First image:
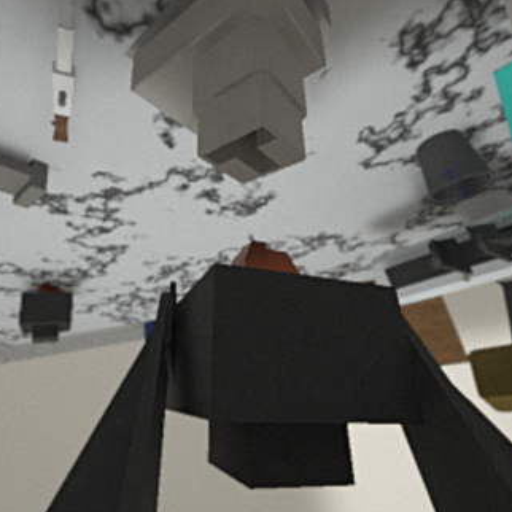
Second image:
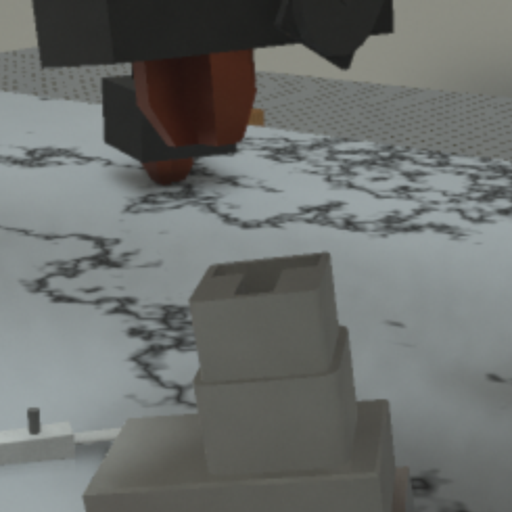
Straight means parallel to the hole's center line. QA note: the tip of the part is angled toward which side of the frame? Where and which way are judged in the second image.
Left

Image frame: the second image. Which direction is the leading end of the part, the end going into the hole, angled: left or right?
left

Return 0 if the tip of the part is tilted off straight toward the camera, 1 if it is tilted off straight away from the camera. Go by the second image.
0

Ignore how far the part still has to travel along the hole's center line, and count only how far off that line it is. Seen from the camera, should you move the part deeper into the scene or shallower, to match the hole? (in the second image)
Deeper

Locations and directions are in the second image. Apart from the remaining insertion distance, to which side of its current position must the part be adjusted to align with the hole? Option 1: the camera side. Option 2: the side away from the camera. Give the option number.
2

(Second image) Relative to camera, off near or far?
Near

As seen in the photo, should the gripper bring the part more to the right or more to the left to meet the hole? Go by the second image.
It should bring it more to the right.

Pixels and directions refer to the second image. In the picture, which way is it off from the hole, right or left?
left

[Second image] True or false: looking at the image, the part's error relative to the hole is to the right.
False
